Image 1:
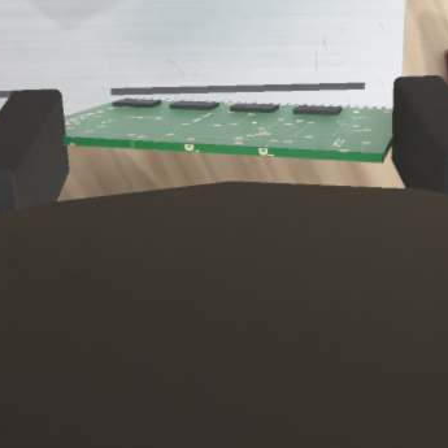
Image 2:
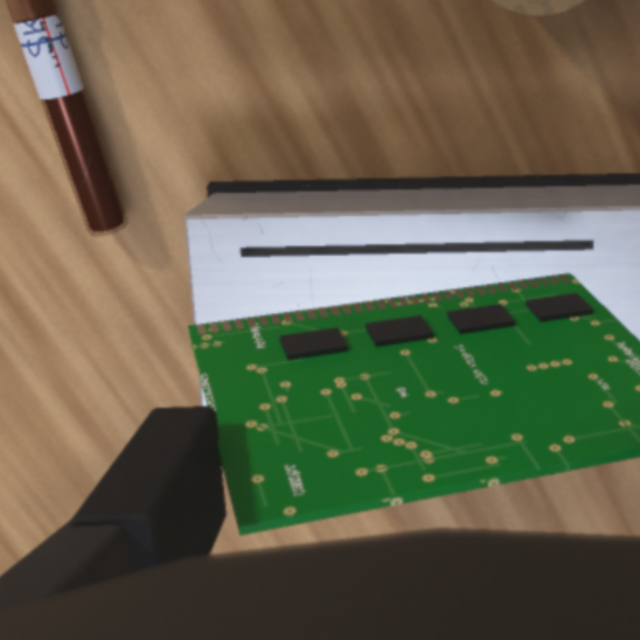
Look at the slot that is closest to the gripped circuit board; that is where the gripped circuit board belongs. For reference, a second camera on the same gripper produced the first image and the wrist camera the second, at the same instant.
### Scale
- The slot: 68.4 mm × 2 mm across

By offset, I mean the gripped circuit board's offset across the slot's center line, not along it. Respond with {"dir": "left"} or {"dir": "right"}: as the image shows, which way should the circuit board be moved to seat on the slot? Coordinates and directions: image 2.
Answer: {"dir": "right"}
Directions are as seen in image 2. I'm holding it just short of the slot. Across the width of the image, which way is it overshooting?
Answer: To the left.
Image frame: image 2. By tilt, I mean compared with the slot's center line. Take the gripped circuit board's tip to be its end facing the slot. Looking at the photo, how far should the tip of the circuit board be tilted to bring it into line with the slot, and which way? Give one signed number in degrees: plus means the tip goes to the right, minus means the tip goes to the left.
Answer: 17°
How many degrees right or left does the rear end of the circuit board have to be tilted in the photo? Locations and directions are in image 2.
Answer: 17° left.
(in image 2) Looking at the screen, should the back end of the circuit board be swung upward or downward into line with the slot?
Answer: upward
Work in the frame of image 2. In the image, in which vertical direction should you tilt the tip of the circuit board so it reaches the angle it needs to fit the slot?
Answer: Down
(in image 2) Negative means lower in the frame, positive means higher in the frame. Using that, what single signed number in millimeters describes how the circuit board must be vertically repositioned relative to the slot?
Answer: +4.5 mm
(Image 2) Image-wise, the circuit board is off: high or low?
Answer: Low
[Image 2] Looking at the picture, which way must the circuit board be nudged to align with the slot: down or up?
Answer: Up
